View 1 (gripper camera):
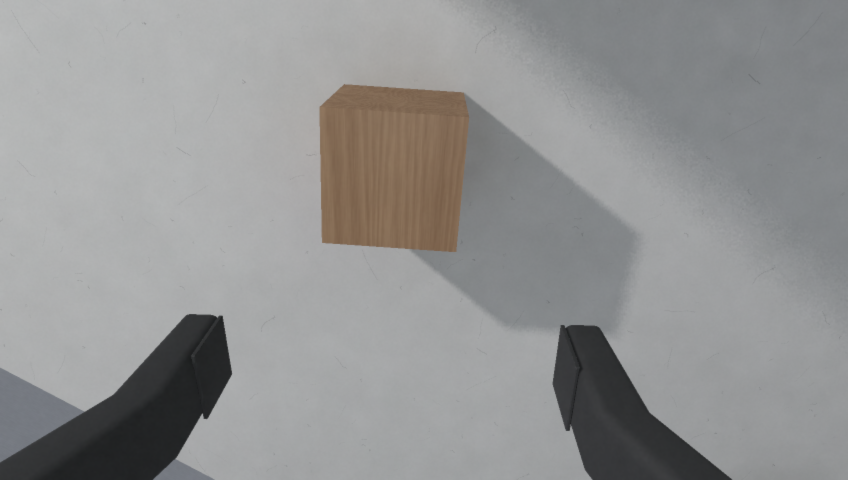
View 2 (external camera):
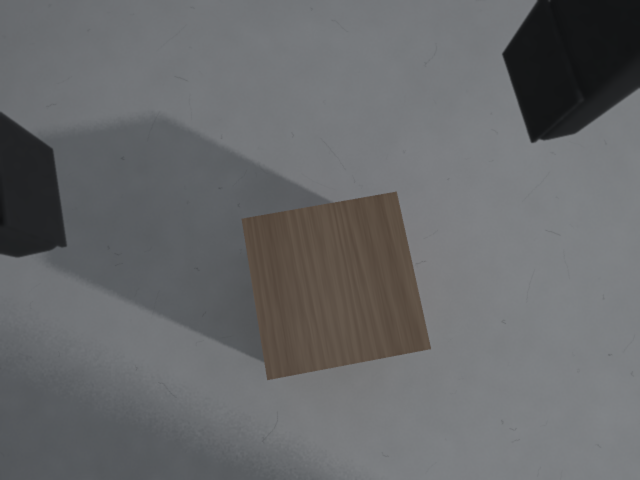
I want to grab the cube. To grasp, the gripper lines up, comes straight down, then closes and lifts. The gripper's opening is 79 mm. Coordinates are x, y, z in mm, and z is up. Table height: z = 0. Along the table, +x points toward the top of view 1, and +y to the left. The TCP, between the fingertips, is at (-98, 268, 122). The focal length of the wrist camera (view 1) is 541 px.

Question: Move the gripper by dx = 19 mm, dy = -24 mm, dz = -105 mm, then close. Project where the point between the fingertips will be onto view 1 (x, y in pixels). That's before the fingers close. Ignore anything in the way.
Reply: (472, 154)

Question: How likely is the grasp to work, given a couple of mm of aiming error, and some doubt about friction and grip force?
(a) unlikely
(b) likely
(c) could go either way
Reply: a
